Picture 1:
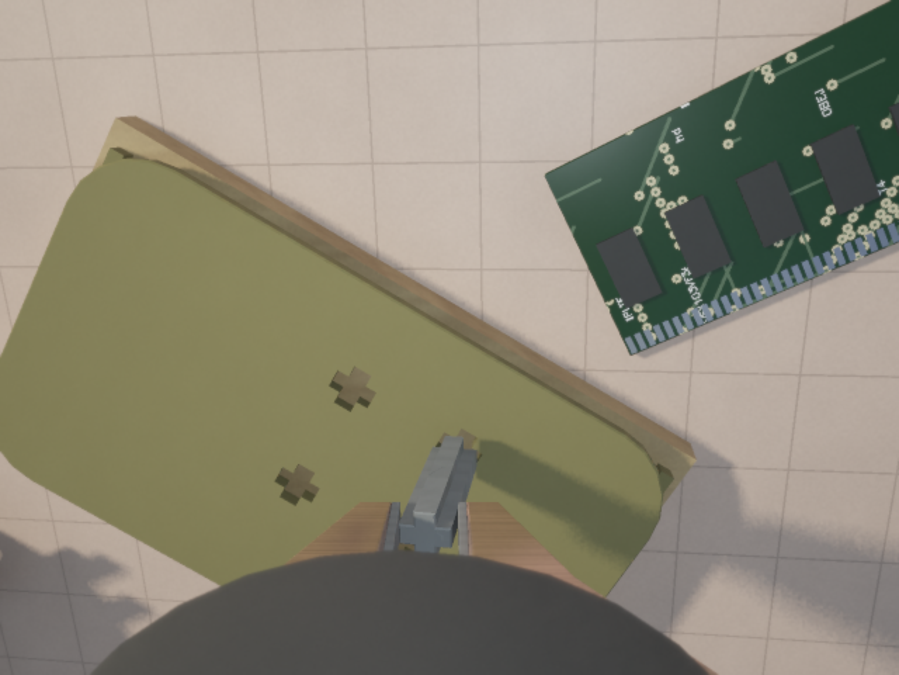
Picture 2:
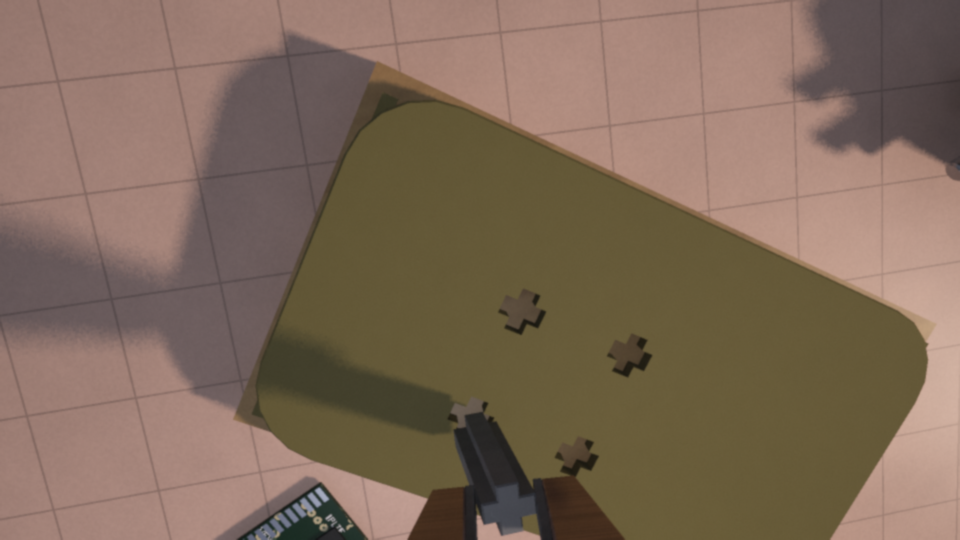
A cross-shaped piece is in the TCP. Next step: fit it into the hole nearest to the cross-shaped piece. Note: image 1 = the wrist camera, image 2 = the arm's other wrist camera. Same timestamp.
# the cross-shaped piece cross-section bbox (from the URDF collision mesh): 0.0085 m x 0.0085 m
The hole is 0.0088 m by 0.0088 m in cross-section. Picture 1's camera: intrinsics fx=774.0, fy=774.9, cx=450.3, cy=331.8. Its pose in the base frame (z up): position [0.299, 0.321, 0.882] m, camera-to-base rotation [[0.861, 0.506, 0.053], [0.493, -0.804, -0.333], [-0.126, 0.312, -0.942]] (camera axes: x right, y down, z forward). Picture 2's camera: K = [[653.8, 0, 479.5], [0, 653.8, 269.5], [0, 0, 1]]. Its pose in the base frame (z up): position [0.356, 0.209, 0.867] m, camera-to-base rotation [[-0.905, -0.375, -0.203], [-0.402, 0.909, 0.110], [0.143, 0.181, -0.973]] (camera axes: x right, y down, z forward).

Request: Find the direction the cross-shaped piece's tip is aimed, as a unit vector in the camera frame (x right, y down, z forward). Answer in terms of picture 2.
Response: [-0.19, -0.18, 0.97]
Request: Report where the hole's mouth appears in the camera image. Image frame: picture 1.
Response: x=458, y=450
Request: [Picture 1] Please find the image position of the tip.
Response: x=454, y=456
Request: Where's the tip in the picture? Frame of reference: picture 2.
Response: x=475, y=433
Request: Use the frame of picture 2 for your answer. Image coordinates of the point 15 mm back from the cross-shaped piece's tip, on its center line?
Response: x=491, y=469
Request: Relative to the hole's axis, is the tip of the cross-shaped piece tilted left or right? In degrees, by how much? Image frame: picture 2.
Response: left, 5°
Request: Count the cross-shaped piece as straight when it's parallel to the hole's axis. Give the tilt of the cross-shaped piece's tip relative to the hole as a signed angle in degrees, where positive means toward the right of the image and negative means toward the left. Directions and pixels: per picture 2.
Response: -5°
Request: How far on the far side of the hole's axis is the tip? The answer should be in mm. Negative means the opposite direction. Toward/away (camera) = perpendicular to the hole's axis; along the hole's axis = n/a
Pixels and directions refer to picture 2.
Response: 1
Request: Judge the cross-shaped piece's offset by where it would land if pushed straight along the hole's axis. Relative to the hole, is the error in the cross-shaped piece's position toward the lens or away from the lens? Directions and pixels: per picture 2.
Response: Away from the lens
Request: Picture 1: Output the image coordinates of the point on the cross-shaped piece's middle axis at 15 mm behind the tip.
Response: x=440, y=495
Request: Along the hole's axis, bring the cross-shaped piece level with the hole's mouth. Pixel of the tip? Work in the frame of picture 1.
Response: x=456, y=446
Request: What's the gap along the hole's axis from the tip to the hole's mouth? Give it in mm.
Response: 5 mm
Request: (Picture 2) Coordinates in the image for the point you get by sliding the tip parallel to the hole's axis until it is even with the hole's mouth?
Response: x=473, y=422
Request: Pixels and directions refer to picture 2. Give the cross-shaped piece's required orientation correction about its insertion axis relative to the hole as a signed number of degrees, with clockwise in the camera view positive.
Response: 30°
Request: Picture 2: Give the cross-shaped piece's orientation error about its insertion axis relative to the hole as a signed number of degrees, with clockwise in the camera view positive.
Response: -30°
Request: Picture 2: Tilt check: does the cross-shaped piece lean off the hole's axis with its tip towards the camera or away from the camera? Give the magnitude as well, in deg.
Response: away, 3°
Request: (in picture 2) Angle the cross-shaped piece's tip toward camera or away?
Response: toward
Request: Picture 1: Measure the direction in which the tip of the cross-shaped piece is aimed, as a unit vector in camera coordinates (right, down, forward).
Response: [0.18, -0.31, 0.94]
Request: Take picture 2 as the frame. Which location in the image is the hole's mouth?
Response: x=471, y=418
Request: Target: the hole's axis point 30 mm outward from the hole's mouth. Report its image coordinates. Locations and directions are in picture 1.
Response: x=444, y=524
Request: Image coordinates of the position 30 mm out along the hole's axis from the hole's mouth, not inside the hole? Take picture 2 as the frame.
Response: x=489, y=508
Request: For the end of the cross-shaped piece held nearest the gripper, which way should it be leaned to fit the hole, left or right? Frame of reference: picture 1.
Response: right
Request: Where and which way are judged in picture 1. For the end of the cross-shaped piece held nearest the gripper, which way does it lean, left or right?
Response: left
